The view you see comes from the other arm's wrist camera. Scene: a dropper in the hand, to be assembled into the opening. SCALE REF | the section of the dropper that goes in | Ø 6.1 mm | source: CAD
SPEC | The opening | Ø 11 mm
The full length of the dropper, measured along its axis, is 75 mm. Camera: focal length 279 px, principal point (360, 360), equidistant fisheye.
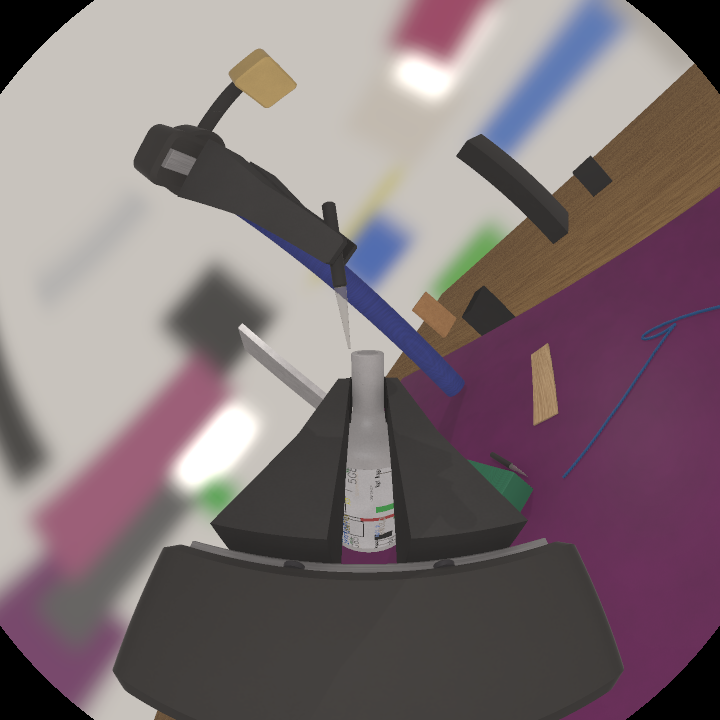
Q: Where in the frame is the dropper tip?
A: (349, 348)
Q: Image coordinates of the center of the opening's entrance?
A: (367, 352)
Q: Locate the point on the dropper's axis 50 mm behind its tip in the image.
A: (334, 249)
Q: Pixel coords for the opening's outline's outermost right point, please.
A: (378, 352)
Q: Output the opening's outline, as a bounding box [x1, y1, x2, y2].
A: [356, 350, 378, 354]
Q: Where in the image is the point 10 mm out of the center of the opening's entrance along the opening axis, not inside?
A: (367, 333)
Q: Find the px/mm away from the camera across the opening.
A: 0.4
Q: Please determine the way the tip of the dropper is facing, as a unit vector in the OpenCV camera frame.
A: [0.14, 0.97, 0.19]
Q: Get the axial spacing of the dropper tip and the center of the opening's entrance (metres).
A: 0.0030 m
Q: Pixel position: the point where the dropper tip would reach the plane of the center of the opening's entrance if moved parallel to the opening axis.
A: (349, 354)
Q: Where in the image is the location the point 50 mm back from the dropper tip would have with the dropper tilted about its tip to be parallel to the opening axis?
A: (347, 247)
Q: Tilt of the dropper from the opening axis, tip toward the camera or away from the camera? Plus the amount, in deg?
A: toward, 1°
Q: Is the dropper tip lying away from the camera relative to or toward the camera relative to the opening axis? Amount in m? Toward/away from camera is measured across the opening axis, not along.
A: Hard to tell from this view: somewhere between 0.0070 m toward and 0.0050 m away. A closer look or another angle would help.
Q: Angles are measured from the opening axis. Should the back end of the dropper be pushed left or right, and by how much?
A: Right, 7°
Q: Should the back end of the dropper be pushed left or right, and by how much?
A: Right, 7°
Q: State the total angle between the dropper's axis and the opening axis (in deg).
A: 7°
